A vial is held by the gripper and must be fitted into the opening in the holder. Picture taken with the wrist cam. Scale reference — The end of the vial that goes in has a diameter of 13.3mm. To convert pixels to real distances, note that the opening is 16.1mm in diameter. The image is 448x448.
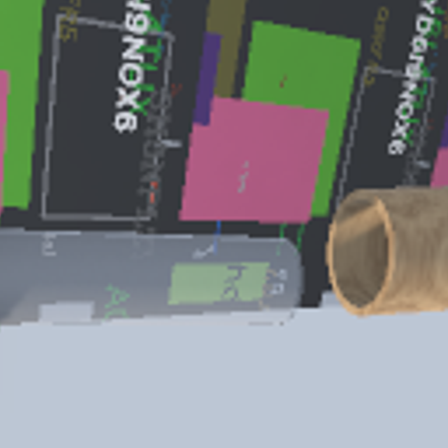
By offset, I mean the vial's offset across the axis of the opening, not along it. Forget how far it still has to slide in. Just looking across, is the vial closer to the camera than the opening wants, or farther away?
farther away
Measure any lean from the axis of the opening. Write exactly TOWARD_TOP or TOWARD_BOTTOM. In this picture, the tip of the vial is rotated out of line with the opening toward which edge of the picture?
TOWARD_BOTTOM
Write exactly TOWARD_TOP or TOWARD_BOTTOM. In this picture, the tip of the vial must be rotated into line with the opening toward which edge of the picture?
TOWARD_TOP
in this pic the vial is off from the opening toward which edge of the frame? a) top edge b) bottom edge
b
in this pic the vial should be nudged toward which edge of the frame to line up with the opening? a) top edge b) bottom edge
a
